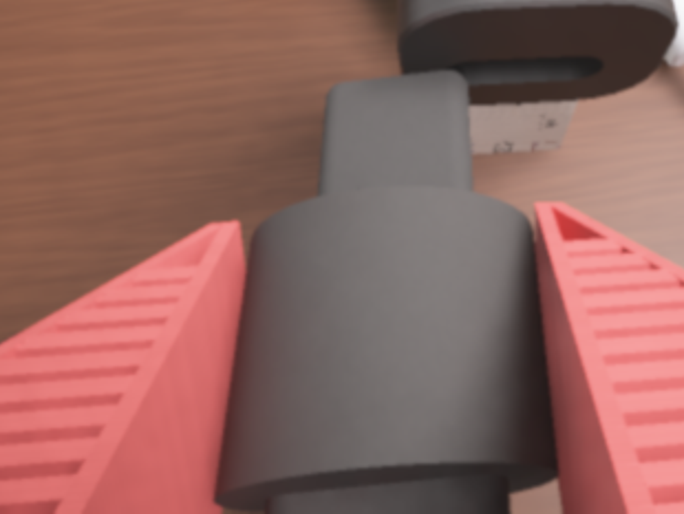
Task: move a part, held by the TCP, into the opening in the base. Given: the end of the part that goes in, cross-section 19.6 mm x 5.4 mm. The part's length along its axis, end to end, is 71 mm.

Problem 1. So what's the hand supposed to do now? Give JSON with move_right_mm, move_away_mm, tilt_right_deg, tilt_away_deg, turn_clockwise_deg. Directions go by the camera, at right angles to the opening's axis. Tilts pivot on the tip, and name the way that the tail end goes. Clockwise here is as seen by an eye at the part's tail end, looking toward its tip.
{"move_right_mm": 17.7, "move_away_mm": -1.4, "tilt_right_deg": 0, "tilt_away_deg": 10, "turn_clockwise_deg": 8}

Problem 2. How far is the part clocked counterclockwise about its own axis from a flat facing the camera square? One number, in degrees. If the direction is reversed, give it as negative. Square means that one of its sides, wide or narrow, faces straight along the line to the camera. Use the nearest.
12

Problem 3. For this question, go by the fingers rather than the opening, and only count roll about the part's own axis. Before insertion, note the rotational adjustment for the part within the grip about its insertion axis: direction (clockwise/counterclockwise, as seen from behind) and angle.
Clockwise, 8°

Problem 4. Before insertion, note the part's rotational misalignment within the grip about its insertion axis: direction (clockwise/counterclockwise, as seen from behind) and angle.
Counterclockwise, 8°
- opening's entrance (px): (524, 70)
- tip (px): (396, 86)
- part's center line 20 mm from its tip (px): (394, 226)
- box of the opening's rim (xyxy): [444, 55, 604, 84]
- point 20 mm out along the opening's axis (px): (538, 217)
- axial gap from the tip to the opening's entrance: 0.0007 m
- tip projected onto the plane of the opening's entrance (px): (396, 82)
